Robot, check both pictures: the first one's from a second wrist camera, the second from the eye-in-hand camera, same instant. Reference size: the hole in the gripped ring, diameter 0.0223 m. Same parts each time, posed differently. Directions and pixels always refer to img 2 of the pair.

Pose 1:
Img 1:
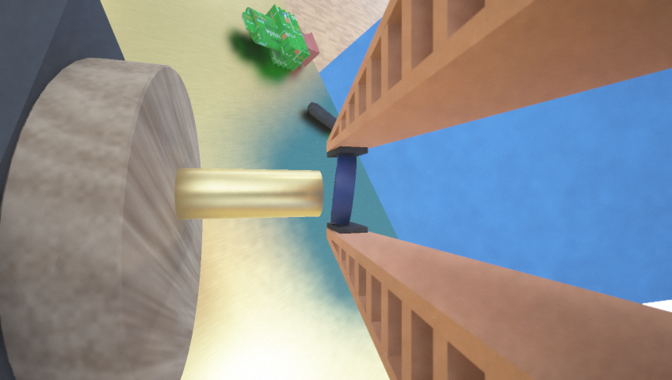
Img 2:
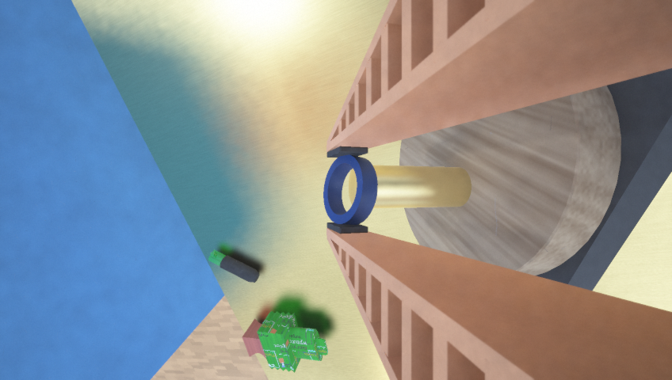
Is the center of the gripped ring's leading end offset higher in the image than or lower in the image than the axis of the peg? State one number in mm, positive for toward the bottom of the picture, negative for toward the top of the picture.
2
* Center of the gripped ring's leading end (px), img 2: (356, 190)
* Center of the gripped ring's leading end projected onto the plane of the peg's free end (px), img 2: (365, 190)

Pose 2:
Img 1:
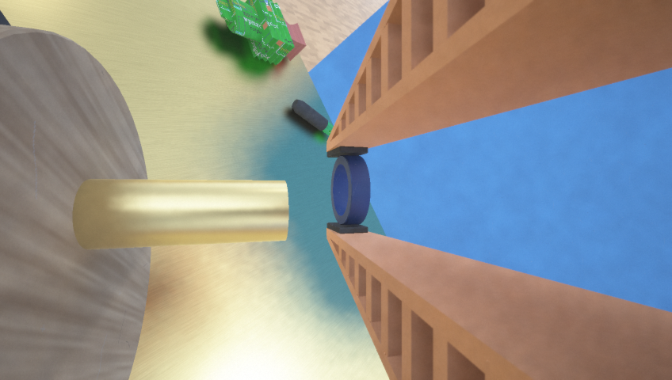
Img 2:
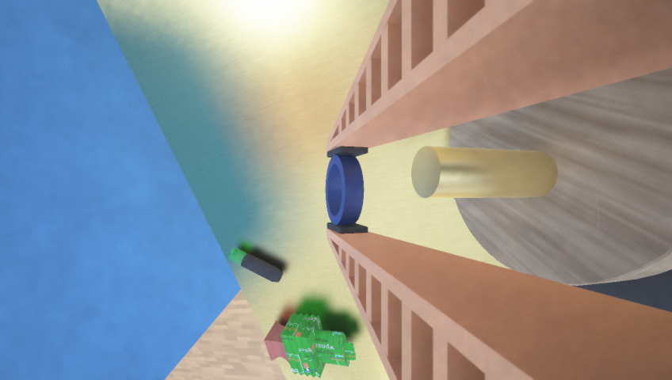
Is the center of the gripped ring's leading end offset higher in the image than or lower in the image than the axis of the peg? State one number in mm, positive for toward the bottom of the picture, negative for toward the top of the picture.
8
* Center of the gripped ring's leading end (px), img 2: (351, 190)
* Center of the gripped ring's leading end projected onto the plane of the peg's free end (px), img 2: (404, 190)

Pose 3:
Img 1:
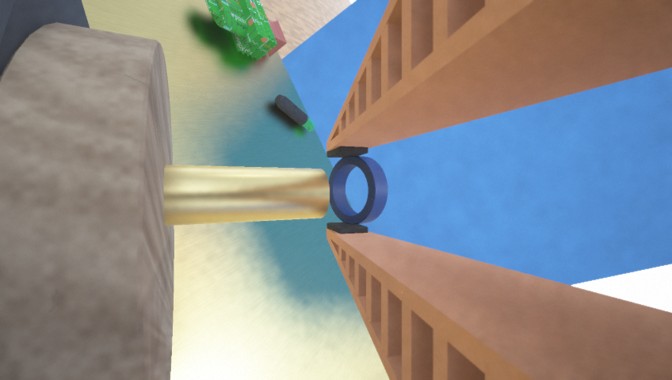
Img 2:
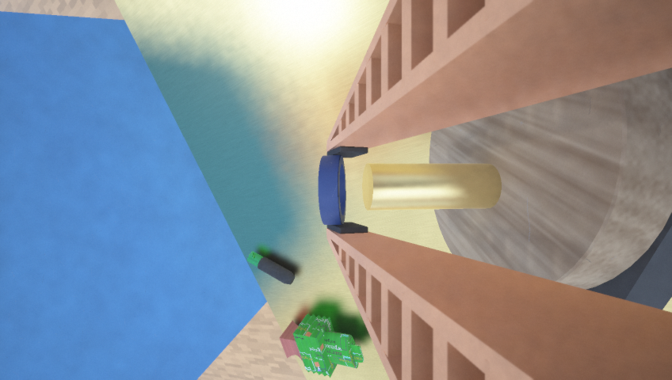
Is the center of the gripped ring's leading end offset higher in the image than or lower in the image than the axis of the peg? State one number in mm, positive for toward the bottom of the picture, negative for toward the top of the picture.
1
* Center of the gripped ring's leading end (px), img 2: (342, 189)
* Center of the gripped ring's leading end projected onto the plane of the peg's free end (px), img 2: (369, 189)

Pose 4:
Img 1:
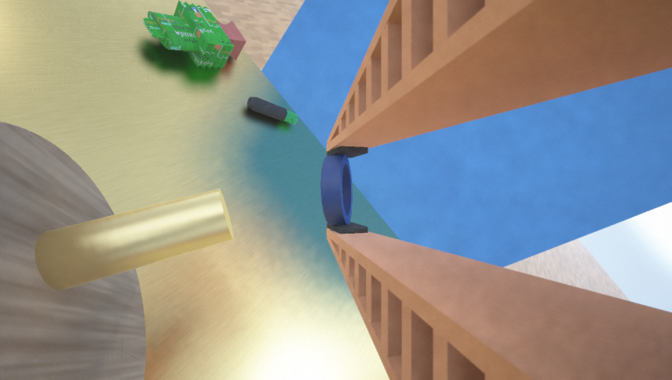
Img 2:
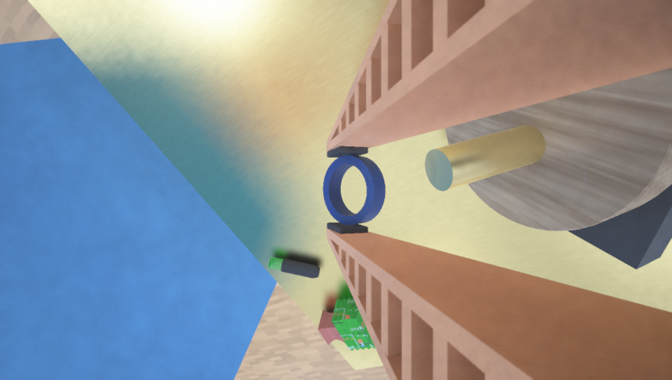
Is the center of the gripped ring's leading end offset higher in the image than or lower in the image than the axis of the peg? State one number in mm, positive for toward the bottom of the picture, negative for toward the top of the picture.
-1
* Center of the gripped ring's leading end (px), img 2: (358, 189)
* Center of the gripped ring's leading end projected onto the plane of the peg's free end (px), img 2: (438, 166)

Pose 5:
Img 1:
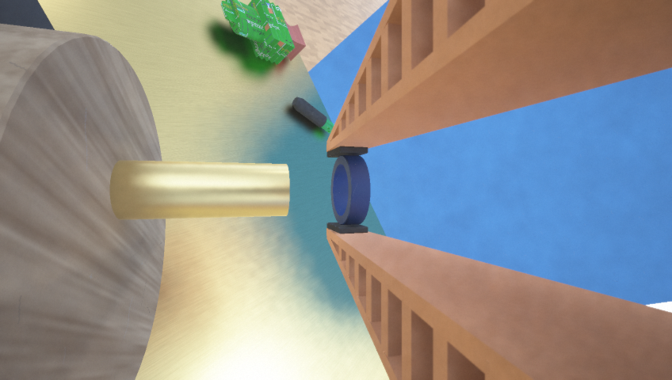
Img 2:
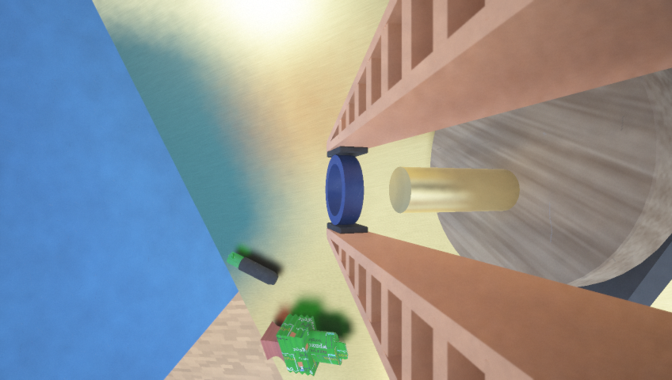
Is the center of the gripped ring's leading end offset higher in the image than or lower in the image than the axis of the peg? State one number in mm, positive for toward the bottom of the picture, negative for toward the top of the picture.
0
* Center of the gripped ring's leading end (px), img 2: (351, 190)
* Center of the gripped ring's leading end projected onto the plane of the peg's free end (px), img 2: (399, 190)
